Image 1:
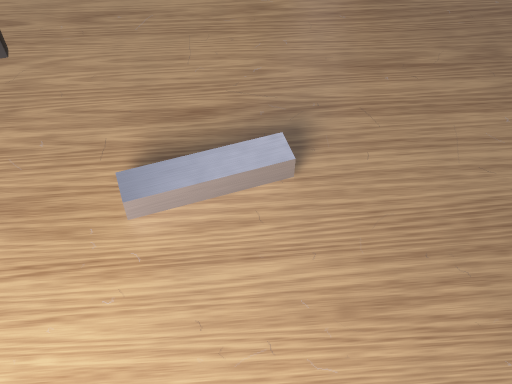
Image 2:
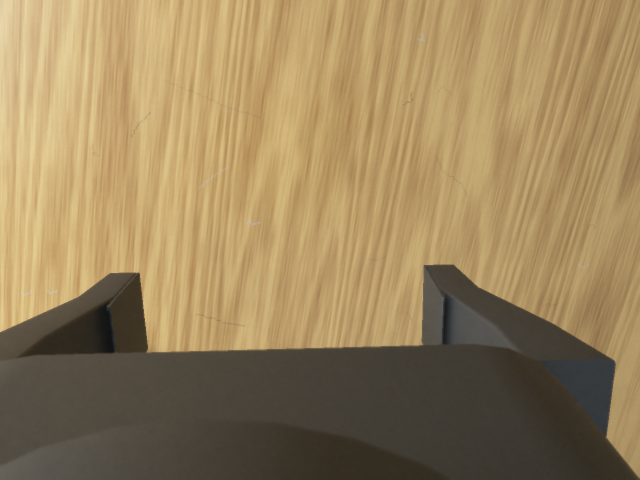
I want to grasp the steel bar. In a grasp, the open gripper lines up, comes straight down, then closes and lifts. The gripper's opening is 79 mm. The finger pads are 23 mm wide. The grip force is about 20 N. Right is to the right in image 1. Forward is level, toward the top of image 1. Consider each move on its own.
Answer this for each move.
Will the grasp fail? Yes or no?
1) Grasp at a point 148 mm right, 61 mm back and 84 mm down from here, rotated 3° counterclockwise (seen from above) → Yes
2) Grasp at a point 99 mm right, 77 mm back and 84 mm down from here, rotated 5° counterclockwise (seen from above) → Yes
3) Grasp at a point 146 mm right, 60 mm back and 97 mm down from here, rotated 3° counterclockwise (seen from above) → No
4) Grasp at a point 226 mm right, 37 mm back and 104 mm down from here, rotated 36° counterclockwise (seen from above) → Yes
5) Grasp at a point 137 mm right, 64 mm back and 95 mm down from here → No
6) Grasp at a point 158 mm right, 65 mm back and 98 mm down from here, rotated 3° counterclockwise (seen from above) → No
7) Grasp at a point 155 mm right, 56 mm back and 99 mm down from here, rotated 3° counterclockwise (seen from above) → No
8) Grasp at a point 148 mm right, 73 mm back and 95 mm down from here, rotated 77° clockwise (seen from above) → Yes
